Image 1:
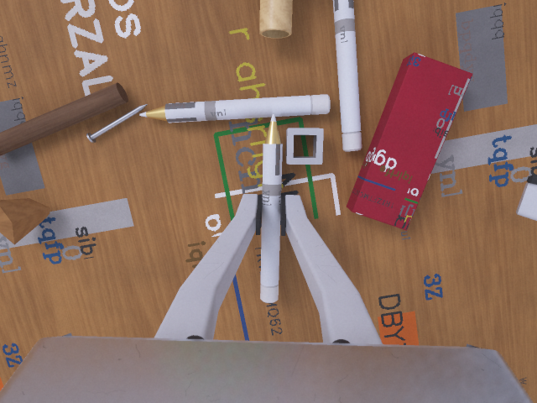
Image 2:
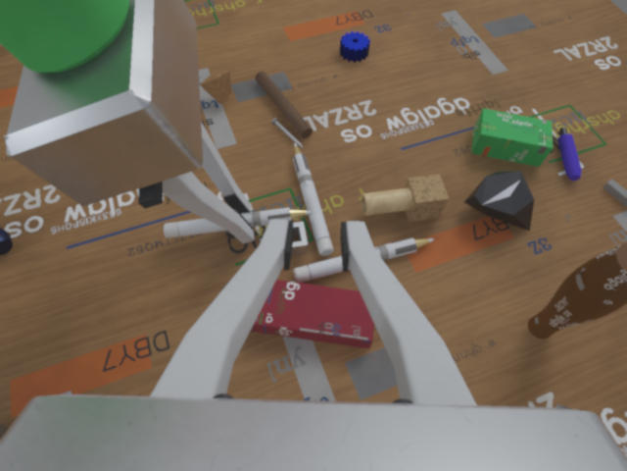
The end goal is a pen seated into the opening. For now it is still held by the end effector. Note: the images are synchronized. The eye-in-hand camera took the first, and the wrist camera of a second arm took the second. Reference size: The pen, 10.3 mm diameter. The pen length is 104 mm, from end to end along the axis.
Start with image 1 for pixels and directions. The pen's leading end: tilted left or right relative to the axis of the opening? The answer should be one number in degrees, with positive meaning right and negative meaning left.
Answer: 0
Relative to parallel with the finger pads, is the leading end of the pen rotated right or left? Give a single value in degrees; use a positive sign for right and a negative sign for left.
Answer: 0
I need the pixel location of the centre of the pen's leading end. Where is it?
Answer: (273, 114)
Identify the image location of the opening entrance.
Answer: (275, 34)
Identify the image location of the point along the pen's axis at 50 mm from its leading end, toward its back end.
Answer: (271, 207)
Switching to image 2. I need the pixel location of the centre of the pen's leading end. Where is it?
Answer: (311, 211)
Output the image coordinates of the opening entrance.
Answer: (363, 204)
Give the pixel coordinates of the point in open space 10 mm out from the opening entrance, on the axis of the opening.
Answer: (350, 206)
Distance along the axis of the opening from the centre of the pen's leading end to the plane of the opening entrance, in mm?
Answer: 39 mm
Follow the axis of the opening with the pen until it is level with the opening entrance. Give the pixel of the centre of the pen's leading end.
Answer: (363, 205)
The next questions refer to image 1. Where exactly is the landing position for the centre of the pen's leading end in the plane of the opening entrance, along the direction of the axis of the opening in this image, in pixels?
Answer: (275, 34)
